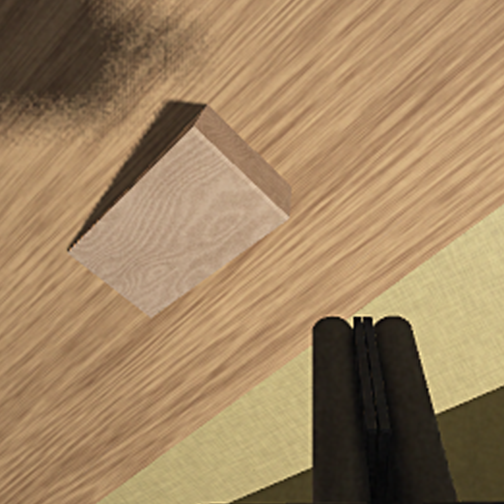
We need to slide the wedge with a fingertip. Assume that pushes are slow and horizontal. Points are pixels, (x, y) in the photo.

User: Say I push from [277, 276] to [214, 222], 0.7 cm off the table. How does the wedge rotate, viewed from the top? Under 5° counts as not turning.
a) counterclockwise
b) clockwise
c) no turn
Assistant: c
